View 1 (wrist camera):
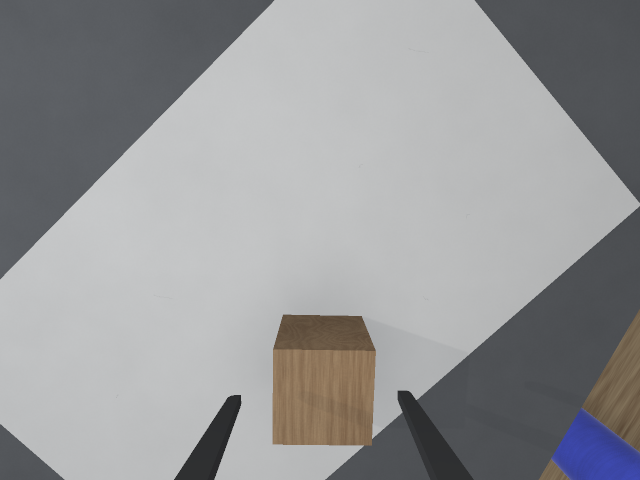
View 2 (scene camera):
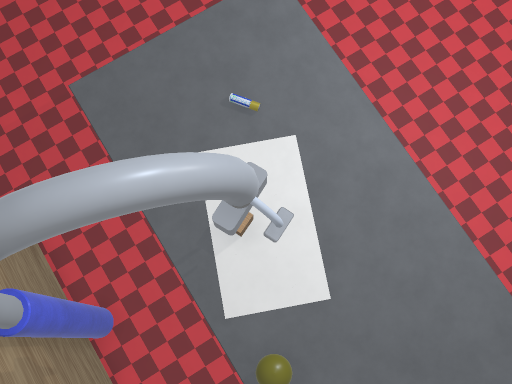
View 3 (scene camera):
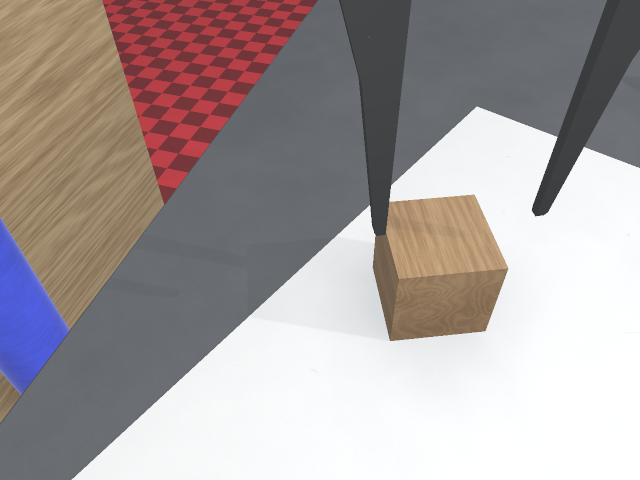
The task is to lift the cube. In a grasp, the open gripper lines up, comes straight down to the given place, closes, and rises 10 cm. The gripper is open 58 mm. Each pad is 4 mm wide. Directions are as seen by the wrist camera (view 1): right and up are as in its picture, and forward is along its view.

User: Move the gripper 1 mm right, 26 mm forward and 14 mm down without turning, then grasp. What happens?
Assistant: It's held firmly, and lifts cleanly.
